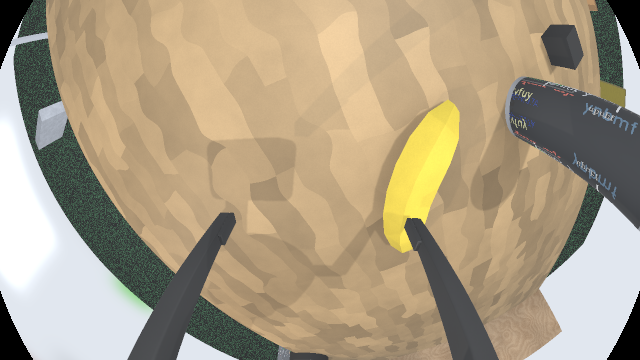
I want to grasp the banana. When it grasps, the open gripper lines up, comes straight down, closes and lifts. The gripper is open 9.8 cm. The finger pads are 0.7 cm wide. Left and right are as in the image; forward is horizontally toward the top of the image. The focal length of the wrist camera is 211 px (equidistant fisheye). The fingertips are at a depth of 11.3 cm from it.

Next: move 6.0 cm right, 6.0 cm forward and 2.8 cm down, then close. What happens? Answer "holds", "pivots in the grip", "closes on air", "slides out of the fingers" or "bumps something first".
slides out of the fingers
